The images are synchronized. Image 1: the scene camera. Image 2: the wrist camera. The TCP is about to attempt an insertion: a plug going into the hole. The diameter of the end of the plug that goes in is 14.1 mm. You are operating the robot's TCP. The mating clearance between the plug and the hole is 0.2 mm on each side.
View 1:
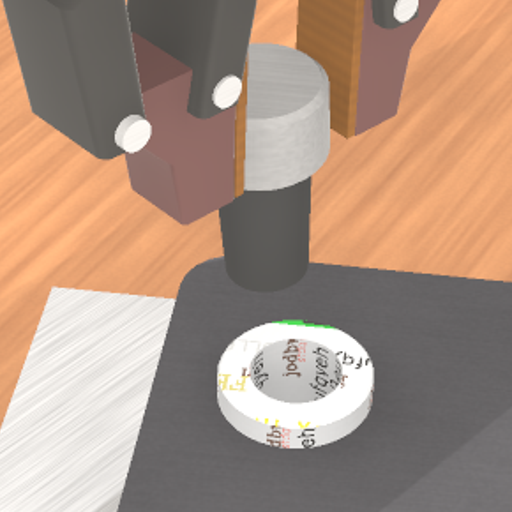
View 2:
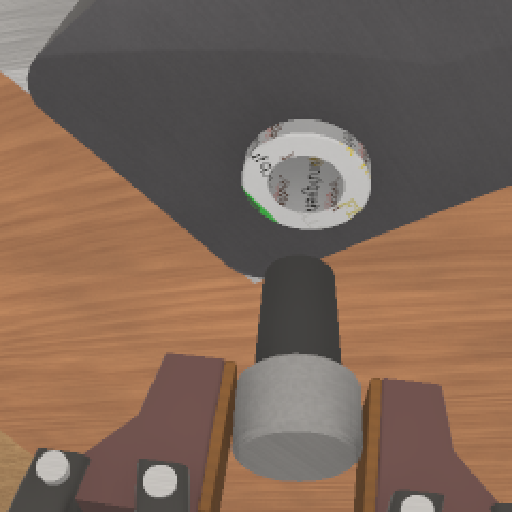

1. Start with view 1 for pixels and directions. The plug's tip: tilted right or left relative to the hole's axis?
right

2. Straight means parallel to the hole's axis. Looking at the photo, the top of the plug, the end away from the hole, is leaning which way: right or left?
left

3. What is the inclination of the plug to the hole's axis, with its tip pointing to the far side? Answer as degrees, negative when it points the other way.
3.1

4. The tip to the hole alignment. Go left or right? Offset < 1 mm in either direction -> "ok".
right

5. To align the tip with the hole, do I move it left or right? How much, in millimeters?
right, 5.0 mm

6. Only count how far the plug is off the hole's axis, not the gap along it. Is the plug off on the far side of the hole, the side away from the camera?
Yes

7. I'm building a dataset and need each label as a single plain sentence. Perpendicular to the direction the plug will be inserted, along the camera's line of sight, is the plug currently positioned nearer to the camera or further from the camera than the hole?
It is positioned further from the camera.
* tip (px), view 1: [267, 263]
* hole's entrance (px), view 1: [296, 370]
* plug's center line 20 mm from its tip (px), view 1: [262, 162]
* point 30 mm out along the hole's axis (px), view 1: [302, 219]
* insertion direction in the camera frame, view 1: [-0.08, 0.81, 0.57]
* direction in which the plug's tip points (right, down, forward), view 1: [-0.03, 0.78, 0.62]
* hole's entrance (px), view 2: [306, 185]
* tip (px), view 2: [299, 278]
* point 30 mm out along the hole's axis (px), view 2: [291, 309]
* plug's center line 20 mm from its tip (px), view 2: [298, 373]
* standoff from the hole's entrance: 17.8 mm
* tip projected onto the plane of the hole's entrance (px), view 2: [306, 211]
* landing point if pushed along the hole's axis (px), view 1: [264, 350]

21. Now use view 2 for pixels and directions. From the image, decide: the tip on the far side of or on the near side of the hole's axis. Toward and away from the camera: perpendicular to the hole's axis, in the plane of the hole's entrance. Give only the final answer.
far side

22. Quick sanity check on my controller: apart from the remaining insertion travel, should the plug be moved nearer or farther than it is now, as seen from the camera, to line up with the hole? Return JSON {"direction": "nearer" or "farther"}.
{"direction": "nearer"}
